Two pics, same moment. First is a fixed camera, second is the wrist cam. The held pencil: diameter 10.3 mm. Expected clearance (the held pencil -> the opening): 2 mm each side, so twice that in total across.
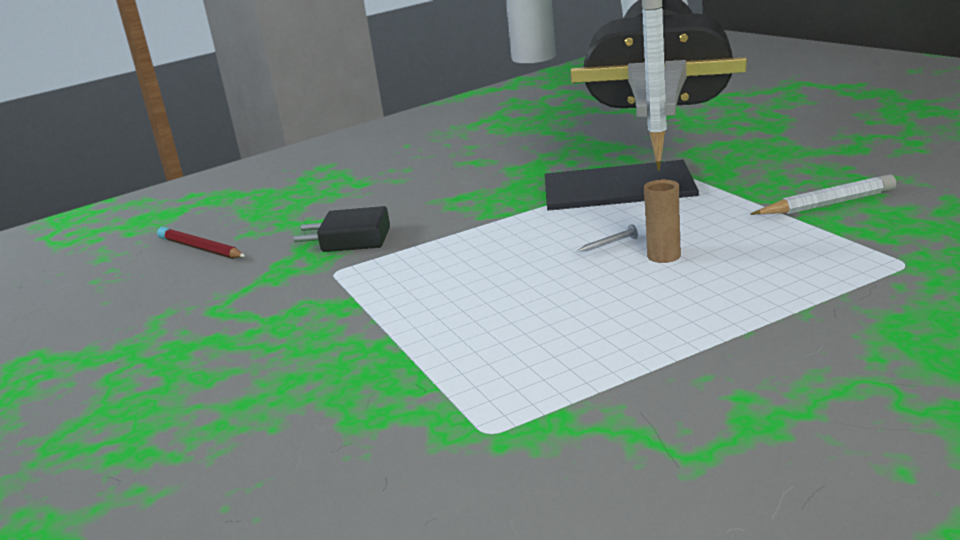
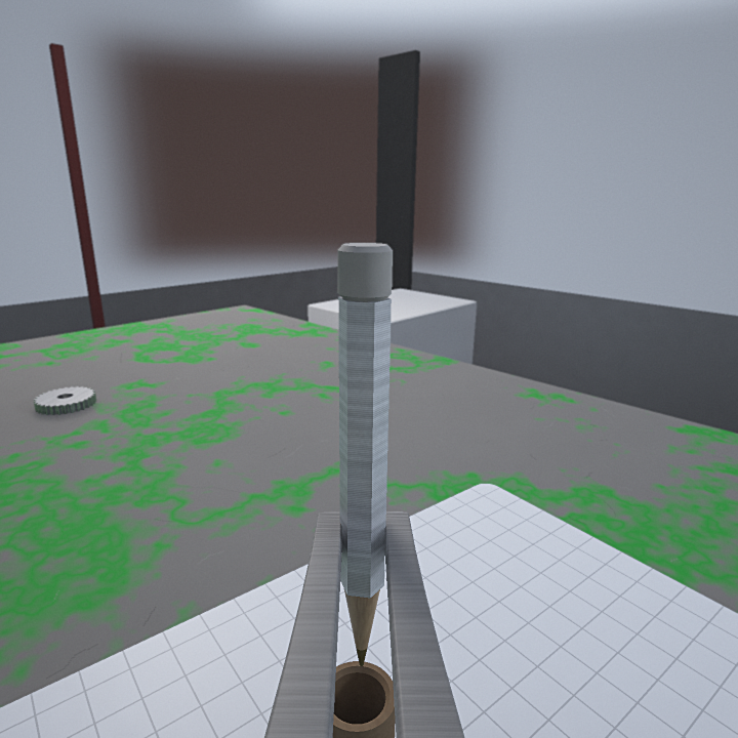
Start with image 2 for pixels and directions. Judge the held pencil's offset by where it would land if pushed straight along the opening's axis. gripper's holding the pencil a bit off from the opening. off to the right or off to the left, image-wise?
to the right
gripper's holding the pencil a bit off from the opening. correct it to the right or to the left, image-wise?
to the left
